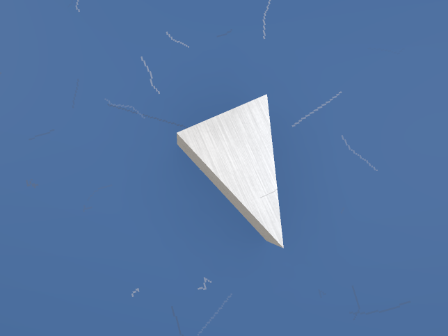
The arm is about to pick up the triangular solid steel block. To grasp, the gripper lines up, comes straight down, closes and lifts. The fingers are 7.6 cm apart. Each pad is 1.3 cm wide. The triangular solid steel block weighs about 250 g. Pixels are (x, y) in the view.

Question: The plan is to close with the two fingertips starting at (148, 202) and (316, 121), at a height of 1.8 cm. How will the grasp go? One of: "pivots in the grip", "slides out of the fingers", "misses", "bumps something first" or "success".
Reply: success
